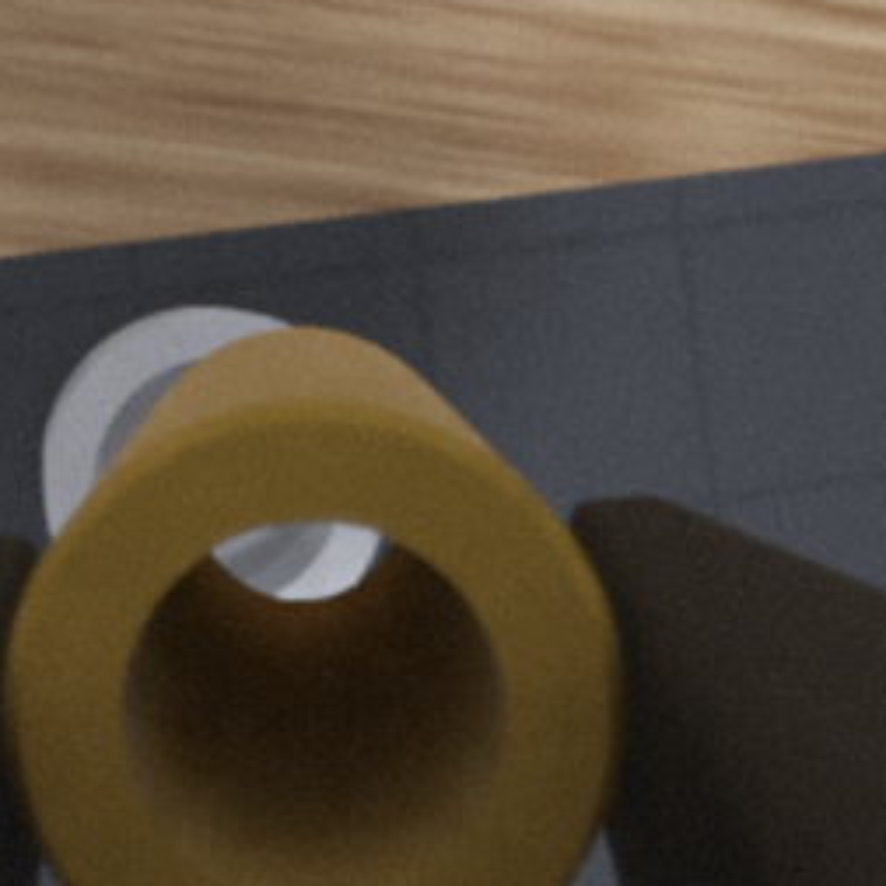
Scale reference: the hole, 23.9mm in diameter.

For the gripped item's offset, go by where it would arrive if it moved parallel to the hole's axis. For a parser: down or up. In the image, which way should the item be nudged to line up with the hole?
down
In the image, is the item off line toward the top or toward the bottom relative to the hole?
Toward the top
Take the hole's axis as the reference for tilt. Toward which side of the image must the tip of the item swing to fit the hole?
Left
